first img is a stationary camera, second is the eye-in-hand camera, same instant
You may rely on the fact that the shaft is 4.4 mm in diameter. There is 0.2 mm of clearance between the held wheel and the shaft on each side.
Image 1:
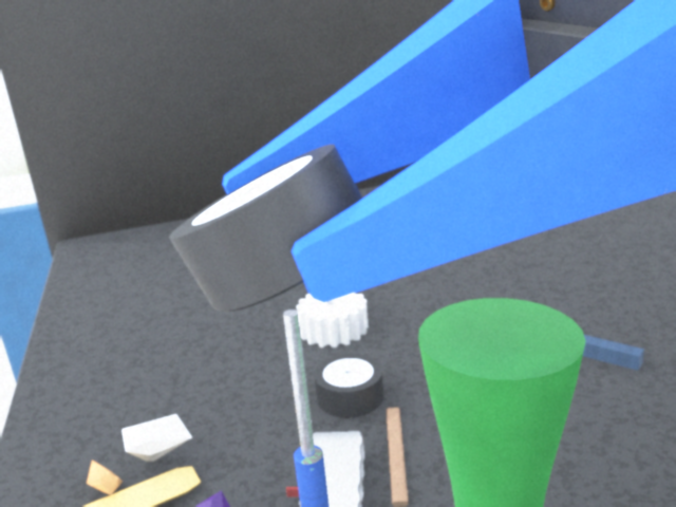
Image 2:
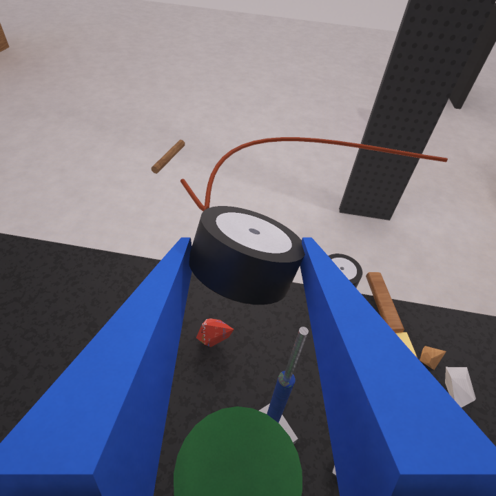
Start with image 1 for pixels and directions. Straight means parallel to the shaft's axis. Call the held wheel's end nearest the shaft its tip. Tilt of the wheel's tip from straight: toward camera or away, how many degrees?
Toward, 9°
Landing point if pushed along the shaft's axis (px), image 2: (235, 313)
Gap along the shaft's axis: 30.5 mm
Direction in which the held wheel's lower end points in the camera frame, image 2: [-0.32, 0.84, 0.43]
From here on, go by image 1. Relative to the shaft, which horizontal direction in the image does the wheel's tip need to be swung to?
Left
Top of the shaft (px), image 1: (290, 313)
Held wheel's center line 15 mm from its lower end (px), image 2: (250, 241)
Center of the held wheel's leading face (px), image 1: (293, 261)
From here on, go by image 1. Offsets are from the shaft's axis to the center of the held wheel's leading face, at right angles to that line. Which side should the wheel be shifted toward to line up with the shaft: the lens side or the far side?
the far side
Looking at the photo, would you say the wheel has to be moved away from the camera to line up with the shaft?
Yes
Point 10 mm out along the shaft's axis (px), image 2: (307, 319)
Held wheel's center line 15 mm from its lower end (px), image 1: (262, 207)
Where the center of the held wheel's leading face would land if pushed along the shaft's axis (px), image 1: (306, 370)
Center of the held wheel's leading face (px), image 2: (238, 272)
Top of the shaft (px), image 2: (303, 330)
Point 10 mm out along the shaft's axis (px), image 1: (286, 283)
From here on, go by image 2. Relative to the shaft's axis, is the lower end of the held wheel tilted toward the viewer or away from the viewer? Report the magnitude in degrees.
Toward, 22 degrees
